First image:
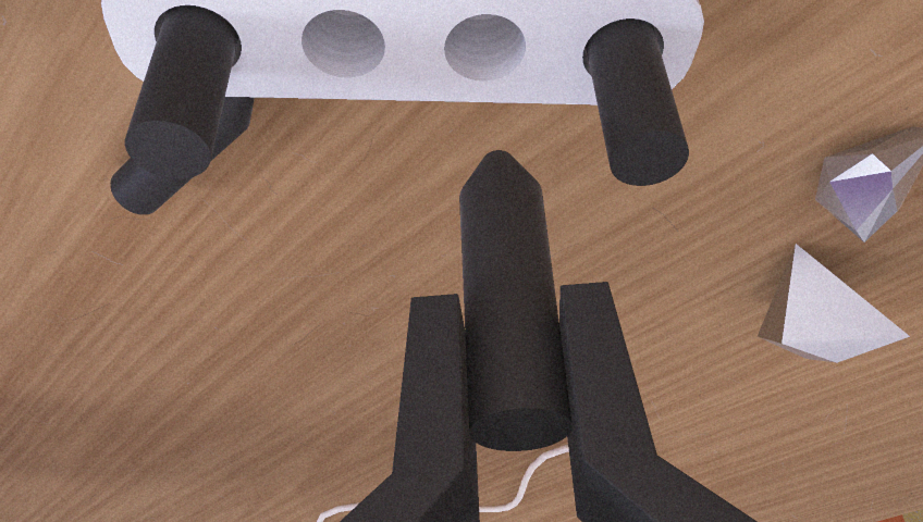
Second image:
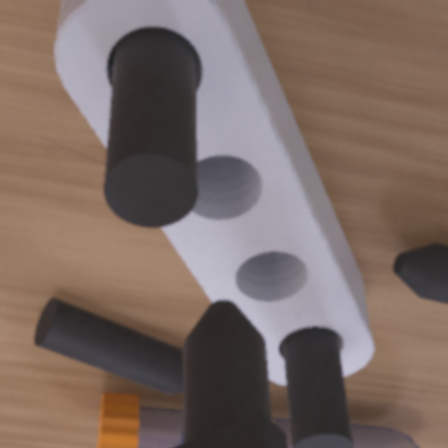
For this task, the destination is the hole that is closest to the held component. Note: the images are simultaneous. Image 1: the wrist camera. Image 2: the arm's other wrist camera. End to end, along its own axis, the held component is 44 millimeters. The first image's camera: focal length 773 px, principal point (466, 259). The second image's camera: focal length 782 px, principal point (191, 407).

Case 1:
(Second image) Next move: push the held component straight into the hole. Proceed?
Yes. It's lined up and straight, so slide it straight in.
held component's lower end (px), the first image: (497, 160)
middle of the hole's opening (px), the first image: (485, 48)
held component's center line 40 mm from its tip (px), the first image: (518, 400)
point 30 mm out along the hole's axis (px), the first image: (495, 176)
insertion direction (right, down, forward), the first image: [-0.04, -0.80, 0.60]
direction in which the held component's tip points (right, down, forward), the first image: [-0.04, -0.80, 0.59]
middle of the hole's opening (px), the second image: (221, 189)
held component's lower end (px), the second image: (222, 309)
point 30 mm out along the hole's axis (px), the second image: (226, 325)
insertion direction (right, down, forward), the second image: [-0.01, -0.83, 0.55]
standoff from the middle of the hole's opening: 27.1 mm
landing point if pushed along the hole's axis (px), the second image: (218, 187)
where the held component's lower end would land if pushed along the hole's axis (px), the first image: (488, 47)
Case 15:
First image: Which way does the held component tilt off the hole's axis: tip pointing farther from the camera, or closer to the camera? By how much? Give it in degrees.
0 degrees
